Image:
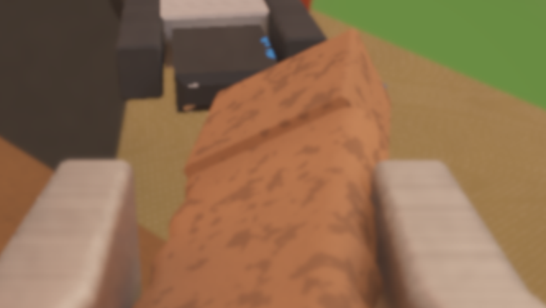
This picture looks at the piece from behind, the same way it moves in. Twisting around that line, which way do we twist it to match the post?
Clockwise.

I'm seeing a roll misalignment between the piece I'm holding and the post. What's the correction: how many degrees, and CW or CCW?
27° CW

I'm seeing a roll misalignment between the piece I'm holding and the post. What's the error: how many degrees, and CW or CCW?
27° CCW

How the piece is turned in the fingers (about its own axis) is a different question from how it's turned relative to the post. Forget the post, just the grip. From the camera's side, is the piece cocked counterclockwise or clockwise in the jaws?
counterclockwise

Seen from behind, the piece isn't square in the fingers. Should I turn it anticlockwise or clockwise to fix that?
clockwise

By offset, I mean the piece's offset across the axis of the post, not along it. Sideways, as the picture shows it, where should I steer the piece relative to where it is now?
Further left

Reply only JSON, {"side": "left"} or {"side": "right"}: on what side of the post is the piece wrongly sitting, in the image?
{"side": "right"}

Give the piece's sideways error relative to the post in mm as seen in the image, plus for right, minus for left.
+10.4 mm

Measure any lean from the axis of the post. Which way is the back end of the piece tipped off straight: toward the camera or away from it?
The back end is tipped away from the camera.

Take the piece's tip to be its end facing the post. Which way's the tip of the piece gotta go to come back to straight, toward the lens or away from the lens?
Away

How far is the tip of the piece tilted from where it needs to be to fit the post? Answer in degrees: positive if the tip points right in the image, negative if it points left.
+15°

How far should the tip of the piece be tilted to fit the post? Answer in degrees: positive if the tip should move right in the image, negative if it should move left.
-15°

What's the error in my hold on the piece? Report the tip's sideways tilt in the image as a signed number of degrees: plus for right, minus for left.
15°
